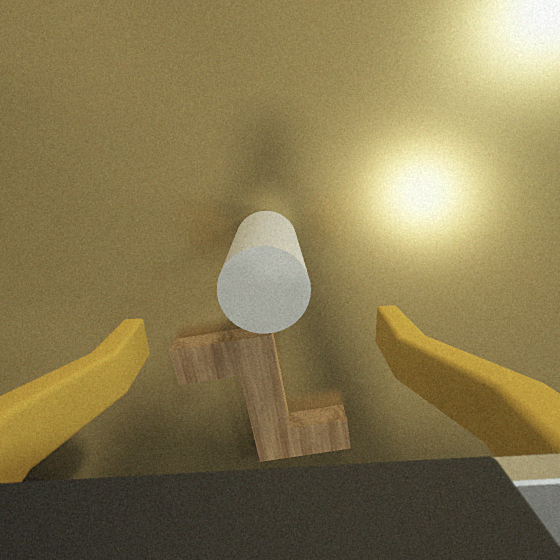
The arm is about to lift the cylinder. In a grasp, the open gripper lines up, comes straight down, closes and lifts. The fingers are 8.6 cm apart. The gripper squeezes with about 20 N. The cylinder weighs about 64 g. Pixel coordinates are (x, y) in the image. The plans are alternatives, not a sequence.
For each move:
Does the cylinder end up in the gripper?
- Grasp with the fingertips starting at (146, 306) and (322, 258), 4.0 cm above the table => Yes.
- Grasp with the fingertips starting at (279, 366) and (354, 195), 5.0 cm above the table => No.
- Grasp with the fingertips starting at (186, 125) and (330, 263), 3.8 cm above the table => No.
